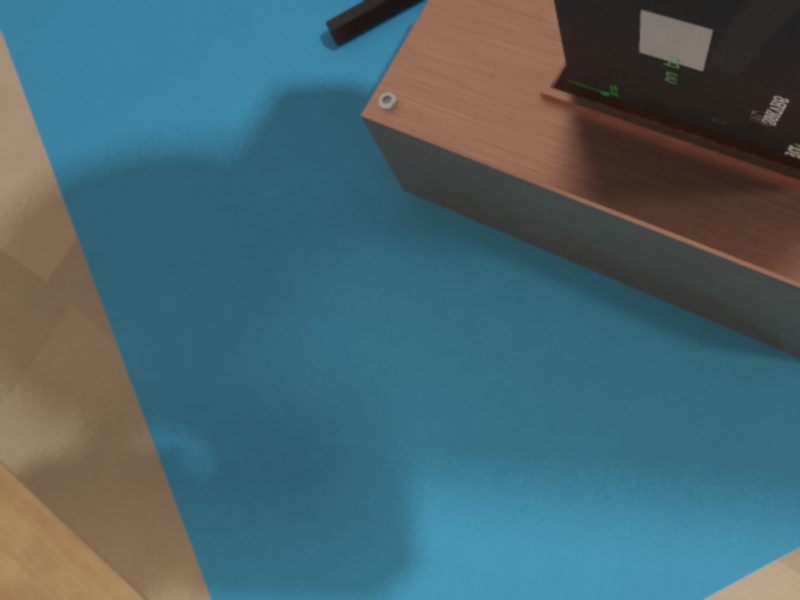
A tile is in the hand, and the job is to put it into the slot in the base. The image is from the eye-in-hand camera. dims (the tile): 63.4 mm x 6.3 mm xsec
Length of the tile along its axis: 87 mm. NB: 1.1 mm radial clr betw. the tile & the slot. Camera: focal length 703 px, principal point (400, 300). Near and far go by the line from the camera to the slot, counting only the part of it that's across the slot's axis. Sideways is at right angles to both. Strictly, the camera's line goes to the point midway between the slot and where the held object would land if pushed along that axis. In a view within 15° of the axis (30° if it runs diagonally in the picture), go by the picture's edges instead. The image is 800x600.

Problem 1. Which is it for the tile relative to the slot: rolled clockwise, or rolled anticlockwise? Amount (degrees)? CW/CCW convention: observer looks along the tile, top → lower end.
Anticlockwise, 1°
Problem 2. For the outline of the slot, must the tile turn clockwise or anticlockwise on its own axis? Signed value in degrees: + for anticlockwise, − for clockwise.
-1
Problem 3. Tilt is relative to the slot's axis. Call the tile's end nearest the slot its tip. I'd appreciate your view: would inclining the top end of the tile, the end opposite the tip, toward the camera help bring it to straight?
No
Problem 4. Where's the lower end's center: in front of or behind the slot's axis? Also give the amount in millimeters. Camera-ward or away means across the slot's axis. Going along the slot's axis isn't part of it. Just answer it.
0 mm
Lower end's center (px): (716, 116)
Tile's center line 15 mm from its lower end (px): (726, 87)
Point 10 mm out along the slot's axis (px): (710, 90)
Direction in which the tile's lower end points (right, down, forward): [0.31, 0.12, 0.95]
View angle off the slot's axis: 31°
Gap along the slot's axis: 1 mm
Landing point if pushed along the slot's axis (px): (715, 119)
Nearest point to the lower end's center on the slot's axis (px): (703, 113)
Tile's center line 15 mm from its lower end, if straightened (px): (729, 74)
